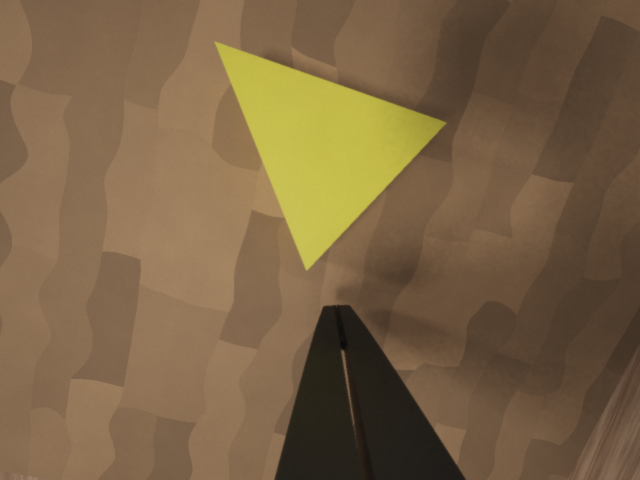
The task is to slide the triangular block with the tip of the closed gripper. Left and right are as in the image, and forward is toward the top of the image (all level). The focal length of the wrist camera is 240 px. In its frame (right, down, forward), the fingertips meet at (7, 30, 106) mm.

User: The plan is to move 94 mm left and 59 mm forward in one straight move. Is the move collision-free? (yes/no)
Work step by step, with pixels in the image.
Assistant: Path of the gripper's tip: (336, 308) to (94, 167)
Height above the table: 10 mm to 10 mm
Nothing is in the way.
Answer: yes
